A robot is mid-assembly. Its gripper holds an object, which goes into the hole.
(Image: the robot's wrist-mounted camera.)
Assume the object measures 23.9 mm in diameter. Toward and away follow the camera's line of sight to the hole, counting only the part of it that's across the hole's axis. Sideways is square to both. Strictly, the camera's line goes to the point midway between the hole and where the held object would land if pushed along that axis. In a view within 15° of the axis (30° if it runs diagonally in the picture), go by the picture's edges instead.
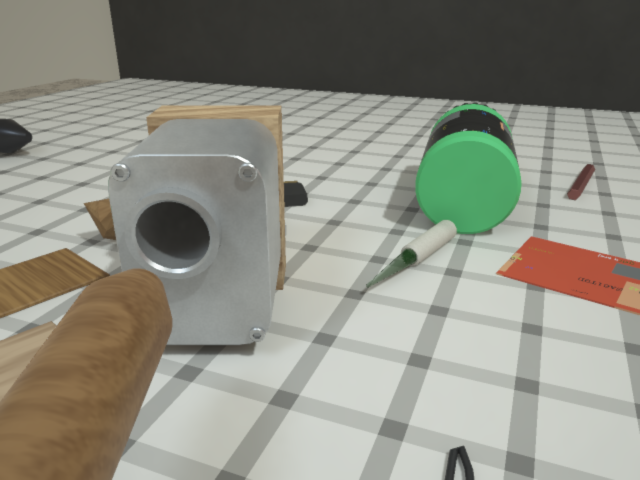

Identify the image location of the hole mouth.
(172, 237)
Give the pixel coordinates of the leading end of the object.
(140, 289)
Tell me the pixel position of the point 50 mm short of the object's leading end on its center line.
(66, 421)
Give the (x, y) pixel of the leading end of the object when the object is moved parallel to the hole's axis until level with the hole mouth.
(170, 239)
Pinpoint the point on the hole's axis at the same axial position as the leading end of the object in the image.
(142, 287)
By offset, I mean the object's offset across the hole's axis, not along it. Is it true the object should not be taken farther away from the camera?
Yes
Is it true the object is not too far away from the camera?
No
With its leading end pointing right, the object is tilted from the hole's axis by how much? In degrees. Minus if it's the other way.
-1
